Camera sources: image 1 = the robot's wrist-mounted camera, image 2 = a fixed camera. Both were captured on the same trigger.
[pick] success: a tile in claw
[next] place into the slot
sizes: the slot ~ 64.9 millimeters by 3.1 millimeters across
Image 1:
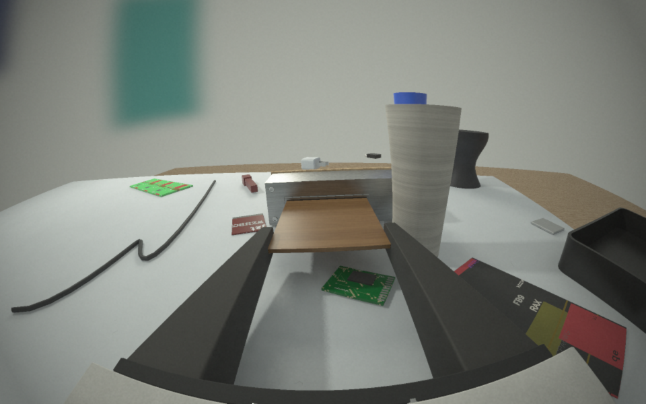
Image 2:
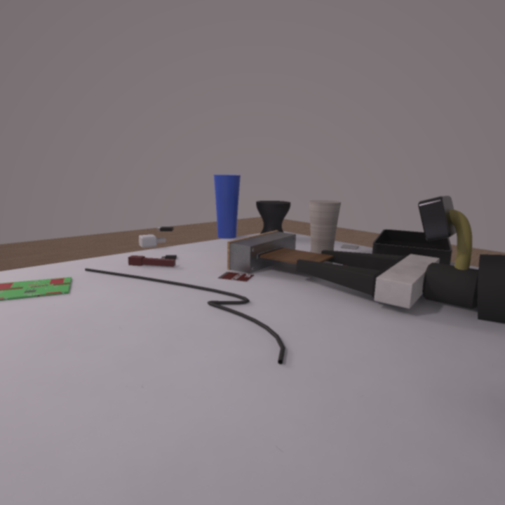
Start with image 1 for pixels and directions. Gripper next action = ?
It's lined up and straight, so guide it straight in.
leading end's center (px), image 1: (326, 200)
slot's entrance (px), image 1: (326, 200)
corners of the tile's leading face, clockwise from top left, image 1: (286, 201), (366, 197), (366, 200), (287, 204)
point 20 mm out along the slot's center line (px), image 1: (327, 208)
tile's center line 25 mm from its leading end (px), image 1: (327, 212)
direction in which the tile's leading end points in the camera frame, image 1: [-0.01, -0.32, 0.95]
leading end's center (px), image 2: (272, 252)
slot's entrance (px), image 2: (271, 252)
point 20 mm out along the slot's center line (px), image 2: (283, 254)
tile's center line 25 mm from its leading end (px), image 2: (287, 254)
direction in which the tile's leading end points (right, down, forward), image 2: [-0.82, -0.14, 0.56]
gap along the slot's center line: 2 mm
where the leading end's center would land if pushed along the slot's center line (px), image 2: (271, 252)
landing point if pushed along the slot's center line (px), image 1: (326, 200)
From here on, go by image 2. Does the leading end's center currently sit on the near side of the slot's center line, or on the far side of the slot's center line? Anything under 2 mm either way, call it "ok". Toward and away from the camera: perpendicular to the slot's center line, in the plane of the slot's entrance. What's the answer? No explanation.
ok
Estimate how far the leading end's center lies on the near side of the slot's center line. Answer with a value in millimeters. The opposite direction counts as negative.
0
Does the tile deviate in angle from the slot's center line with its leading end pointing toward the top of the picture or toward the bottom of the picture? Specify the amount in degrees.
0.2° down
